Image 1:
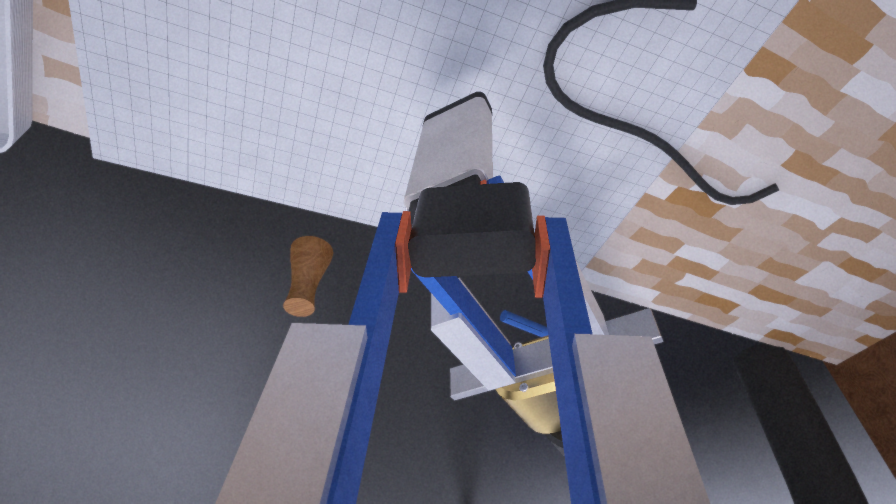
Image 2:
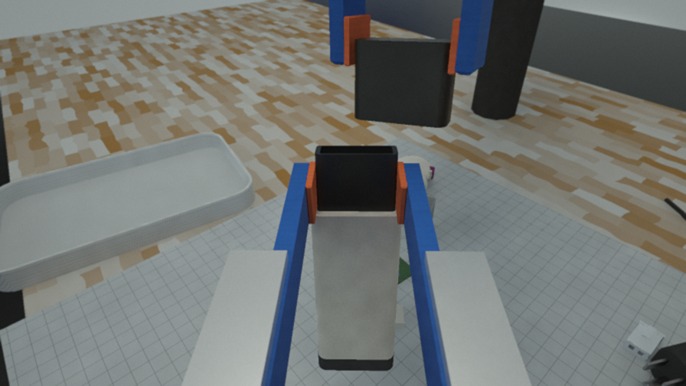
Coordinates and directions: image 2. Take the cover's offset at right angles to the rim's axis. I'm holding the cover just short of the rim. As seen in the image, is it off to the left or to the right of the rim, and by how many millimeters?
To the right, 17 mm

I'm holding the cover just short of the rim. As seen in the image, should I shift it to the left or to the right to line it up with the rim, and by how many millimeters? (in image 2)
To the left, 17 mm

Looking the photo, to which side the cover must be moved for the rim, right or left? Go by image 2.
Left

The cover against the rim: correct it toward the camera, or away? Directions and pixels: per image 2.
toward the camera
